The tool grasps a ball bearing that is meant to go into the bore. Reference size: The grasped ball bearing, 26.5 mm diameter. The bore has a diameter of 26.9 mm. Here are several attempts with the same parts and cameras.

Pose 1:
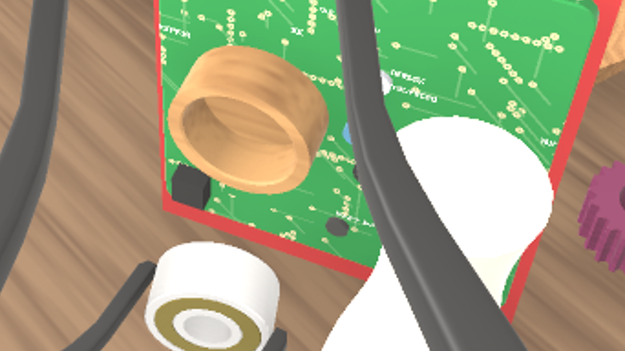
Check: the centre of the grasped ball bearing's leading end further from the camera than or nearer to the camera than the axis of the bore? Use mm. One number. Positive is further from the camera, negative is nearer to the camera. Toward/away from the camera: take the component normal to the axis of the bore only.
12
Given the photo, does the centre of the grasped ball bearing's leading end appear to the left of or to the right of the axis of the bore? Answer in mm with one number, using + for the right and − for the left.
9
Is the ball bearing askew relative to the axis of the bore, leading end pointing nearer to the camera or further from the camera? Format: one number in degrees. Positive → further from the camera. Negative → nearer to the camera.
3.5
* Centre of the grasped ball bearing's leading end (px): (218, 280)
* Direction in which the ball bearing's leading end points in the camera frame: [0.19, -0.66, 0.73]

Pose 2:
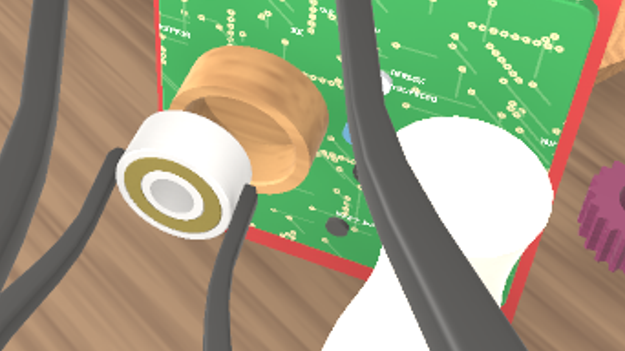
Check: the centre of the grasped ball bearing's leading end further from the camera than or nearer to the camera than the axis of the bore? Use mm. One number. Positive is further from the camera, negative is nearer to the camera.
0
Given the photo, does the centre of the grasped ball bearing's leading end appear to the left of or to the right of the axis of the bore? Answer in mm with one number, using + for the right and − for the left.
-7
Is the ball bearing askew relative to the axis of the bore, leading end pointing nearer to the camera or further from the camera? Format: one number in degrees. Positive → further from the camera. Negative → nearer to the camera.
2.2
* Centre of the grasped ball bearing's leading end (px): (194, 156)
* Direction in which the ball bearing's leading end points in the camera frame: [0.39, -0.60, 0.70]

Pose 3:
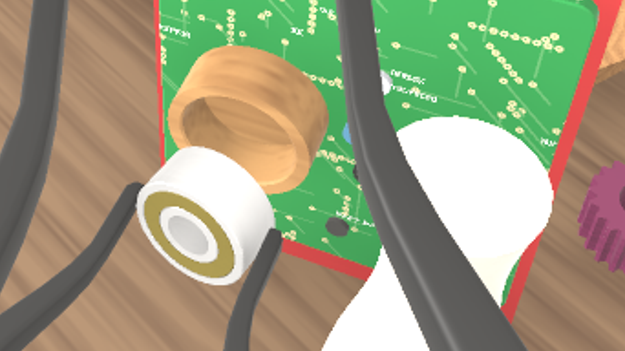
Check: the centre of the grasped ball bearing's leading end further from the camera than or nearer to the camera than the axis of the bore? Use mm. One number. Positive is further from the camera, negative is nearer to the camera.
-3
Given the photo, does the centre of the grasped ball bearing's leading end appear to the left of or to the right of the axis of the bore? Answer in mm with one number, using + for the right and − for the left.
2
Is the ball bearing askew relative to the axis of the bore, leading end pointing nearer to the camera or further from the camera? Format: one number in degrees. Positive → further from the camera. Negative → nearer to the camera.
0.6
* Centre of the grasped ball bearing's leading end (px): (220, 197)
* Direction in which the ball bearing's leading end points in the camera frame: [0.56, -0.51, 0.65]

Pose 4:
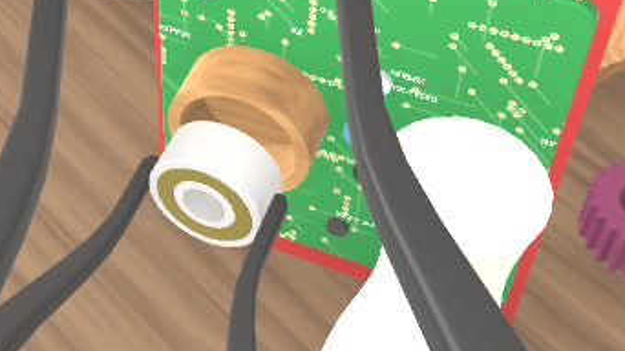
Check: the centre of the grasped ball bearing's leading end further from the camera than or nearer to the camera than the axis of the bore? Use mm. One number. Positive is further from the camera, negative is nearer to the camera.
2
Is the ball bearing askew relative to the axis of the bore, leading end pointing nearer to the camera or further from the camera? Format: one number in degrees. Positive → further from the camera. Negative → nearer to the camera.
-0.7
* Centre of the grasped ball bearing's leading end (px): (226, 164)
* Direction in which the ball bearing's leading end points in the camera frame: [0.43, -0.62, 0.66]

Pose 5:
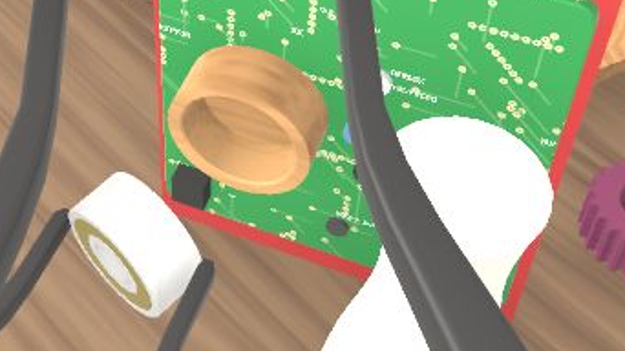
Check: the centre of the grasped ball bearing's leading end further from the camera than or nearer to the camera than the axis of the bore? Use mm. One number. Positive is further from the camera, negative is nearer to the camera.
-6
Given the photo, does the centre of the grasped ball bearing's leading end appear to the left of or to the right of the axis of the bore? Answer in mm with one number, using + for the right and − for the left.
-7
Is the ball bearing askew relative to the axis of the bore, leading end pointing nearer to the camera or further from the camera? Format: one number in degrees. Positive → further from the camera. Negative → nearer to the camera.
-13.5
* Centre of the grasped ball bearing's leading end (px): (157, 225)
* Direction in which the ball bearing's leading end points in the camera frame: [0.72, -0.55, 0.43]

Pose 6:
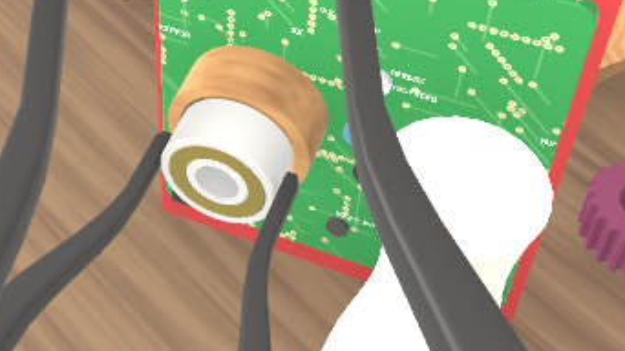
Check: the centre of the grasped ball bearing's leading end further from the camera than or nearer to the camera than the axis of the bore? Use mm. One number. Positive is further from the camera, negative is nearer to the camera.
0
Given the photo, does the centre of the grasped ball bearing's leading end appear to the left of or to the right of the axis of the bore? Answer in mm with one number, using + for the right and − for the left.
0
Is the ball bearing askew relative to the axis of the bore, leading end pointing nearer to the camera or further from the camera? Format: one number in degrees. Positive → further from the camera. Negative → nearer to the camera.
0.0
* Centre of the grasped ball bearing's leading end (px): (237, 142)
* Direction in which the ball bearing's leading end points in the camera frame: [0.39, -0.63, 0.67]

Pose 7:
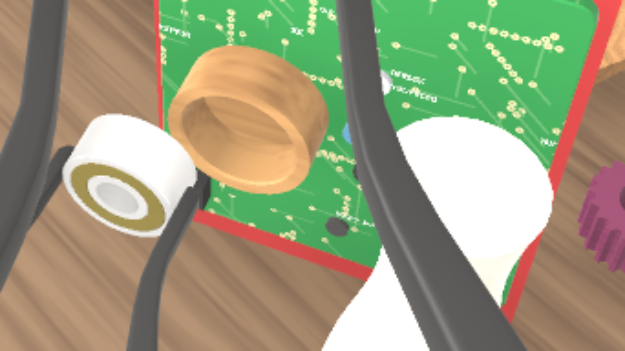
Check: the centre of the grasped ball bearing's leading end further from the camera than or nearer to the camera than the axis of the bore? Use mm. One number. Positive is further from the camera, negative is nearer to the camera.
6
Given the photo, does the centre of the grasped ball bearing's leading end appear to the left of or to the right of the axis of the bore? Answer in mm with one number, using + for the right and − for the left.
-17
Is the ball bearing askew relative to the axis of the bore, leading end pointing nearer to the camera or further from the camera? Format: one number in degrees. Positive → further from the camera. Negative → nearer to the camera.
-2.7
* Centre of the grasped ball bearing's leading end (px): (141, 155)
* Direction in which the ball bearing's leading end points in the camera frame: [0.39, -0.66, 0.64]

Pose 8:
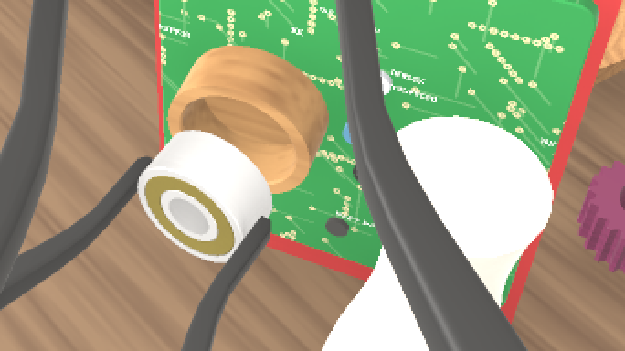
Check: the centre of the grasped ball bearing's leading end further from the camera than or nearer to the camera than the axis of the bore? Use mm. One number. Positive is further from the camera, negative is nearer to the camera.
0
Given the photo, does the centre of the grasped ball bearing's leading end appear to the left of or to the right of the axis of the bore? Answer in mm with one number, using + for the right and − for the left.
0
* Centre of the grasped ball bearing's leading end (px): (219, 177)
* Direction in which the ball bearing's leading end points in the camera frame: [0.54, -0.57, 0.62]
